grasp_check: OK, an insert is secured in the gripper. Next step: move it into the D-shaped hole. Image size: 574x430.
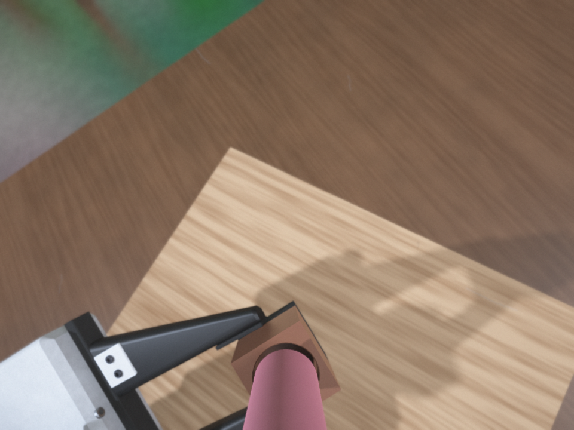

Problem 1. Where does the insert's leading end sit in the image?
(285, 381)
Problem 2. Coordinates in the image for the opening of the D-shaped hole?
(286, 376)
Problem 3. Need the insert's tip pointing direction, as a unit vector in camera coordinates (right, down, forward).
[0.01, 0.01, 1.00]
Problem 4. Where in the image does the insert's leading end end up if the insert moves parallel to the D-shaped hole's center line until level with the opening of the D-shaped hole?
(284, 370)
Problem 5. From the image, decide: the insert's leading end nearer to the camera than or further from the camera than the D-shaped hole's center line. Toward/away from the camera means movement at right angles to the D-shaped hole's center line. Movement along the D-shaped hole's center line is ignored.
Nearer
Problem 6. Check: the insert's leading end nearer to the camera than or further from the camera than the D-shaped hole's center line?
Nearer
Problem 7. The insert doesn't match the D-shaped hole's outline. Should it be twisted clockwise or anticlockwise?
anticlockwise
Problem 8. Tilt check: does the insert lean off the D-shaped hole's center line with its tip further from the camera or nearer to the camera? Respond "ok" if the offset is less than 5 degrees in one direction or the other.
ok
